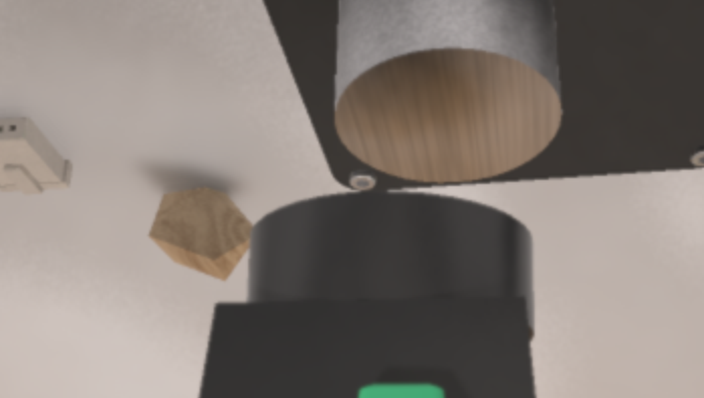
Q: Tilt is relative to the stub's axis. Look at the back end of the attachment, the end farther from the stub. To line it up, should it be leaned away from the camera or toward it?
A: Toward it
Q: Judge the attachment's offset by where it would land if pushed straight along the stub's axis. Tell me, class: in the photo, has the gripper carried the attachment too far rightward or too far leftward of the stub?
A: It has carried it too far leftward.
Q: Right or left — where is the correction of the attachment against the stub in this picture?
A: Right
